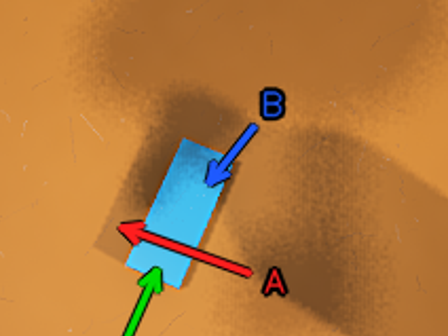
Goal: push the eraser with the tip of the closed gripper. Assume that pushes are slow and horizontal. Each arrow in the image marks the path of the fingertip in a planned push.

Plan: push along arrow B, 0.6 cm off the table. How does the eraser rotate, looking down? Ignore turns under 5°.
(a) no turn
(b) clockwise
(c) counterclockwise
a
